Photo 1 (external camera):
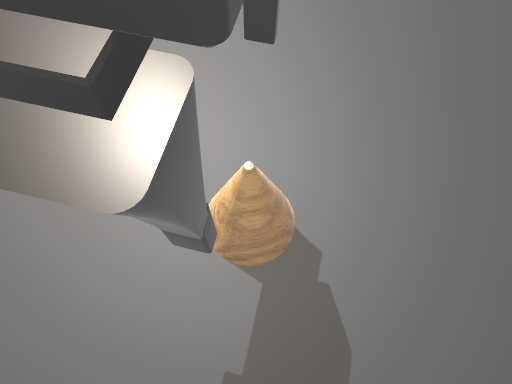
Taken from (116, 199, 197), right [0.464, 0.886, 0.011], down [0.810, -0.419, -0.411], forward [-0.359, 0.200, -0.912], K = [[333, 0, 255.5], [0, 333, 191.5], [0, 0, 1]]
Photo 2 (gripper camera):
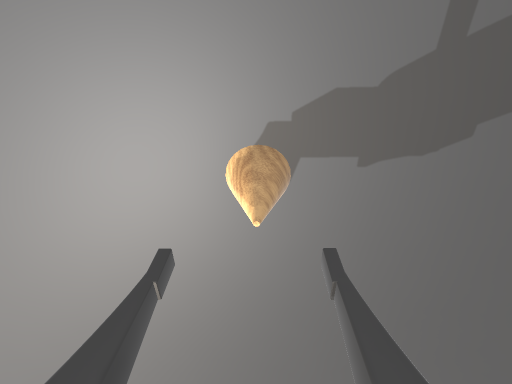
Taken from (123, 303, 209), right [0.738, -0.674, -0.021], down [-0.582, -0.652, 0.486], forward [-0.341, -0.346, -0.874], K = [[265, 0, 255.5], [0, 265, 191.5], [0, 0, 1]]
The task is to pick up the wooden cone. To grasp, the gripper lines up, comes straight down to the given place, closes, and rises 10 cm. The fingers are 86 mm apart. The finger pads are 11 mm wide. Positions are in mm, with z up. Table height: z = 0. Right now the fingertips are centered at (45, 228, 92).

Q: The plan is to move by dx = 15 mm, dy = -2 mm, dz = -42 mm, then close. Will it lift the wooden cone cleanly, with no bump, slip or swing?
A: Yes

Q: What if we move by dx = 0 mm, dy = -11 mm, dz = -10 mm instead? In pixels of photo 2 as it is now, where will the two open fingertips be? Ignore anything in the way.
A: (191, 256) and (328, 255)

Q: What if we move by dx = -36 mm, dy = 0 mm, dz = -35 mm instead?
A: (156, 248) and (272, 248)

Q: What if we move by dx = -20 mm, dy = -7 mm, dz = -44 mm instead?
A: (181, 235) and (294, 234)

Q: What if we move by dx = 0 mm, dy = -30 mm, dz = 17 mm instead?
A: (206, 307) and (359, 308)
